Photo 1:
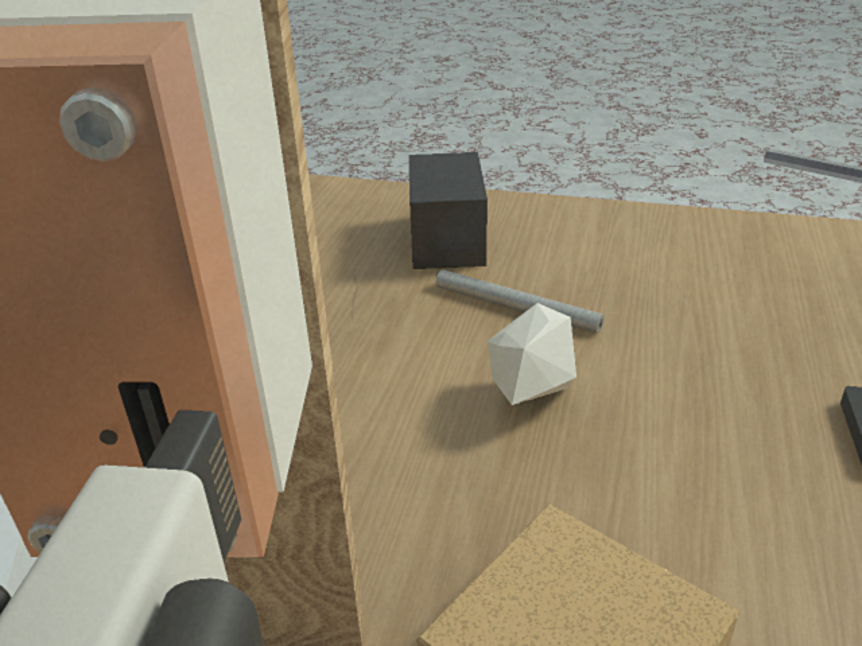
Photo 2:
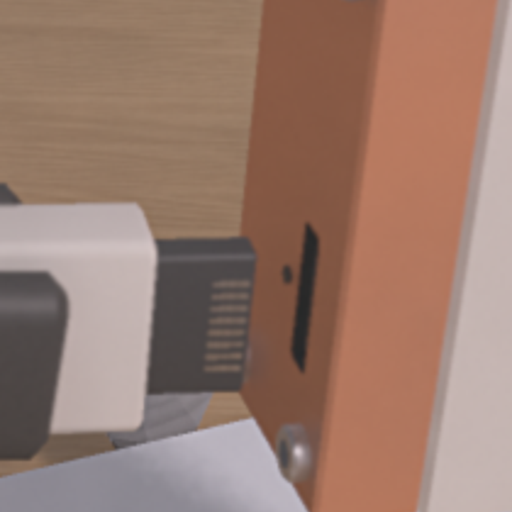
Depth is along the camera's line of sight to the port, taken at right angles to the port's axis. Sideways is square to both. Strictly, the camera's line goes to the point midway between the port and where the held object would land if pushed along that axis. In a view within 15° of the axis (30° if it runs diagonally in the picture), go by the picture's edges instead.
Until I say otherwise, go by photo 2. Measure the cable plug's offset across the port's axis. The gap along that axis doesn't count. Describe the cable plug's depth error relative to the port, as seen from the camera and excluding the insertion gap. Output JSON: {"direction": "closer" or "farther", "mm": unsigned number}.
{"direction": "closer", "mm": 11.0}
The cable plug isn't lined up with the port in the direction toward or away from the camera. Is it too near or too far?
Too near
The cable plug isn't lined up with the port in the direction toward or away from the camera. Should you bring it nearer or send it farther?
Farther
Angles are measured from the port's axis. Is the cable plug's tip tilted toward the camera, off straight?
Yes.
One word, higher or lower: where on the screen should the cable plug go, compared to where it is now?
higher
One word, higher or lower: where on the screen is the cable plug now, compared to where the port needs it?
lower
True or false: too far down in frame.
True
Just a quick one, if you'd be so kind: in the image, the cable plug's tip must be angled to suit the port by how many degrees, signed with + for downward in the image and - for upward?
-3°
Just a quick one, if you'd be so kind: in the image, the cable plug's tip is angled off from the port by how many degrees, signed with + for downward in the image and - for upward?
+3°
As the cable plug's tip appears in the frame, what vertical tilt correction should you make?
Tip tilted up
